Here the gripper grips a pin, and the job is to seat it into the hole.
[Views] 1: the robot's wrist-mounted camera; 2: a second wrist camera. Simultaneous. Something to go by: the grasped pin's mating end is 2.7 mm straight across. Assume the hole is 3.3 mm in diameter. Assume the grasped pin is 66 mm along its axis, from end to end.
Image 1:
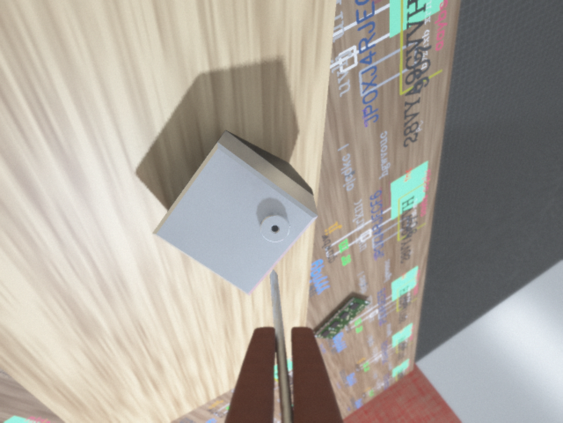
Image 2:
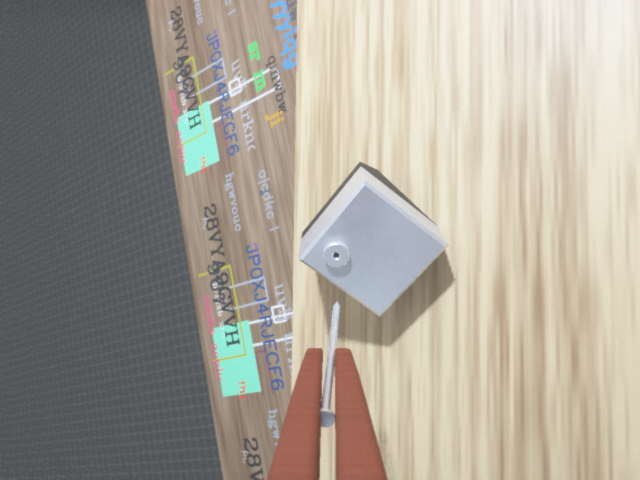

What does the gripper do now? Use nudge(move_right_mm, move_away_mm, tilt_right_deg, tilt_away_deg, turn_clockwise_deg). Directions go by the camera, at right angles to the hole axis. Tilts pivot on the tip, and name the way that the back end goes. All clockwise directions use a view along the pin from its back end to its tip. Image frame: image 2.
nudge(0.0, -2.7, 4, 0, 0)
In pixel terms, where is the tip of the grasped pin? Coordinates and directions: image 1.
(273, 269)
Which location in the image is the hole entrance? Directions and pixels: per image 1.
(274, 228)
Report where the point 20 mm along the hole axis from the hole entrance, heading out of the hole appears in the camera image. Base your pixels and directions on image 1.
(274, 249)
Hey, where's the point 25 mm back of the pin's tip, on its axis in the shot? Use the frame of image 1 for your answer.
(277, 312)
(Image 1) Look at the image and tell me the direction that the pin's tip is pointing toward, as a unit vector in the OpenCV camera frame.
[-0.07, -0.36, 0.93]
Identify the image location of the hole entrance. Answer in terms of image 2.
(336, 255)
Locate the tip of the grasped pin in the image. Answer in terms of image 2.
(337, 301)
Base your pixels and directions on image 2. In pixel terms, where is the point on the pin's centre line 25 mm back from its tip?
(333, 336)
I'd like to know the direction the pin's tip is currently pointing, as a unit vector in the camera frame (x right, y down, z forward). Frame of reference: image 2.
[0.09, -0.38, 0.92]
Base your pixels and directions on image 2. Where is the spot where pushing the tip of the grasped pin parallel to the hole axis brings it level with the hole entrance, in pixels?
(336, 260)
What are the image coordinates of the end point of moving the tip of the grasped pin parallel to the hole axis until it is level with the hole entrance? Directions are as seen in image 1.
(274, 223)
